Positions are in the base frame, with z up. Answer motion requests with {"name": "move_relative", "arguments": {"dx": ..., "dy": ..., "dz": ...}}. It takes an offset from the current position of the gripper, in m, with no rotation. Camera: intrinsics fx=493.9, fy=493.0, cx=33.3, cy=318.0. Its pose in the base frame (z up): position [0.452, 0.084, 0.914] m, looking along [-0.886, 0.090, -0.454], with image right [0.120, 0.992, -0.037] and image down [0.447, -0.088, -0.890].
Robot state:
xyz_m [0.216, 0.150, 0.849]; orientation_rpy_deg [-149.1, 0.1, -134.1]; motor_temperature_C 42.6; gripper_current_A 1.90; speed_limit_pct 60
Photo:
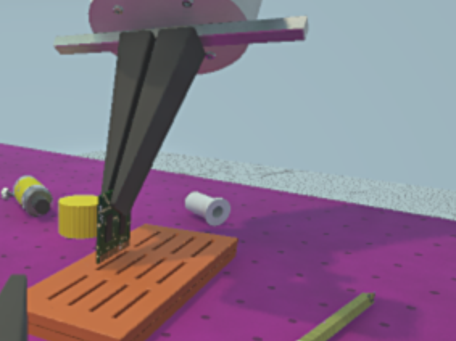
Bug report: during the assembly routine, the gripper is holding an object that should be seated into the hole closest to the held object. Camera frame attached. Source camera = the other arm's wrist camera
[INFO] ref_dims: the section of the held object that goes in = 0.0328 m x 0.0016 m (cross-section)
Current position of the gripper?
[0.216, 0.150, 0.849]
